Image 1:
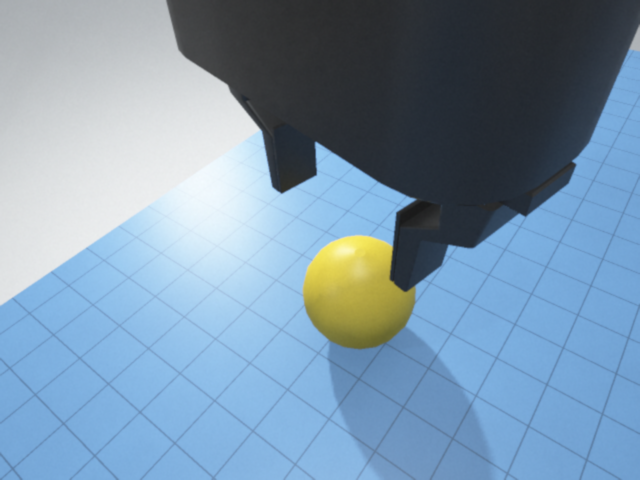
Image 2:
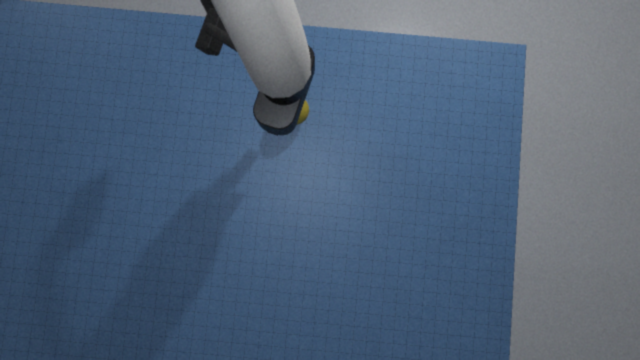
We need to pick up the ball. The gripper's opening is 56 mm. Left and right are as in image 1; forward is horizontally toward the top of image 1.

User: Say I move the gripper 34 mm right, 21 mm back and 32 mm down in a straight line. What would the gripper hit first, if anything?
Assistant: The ball
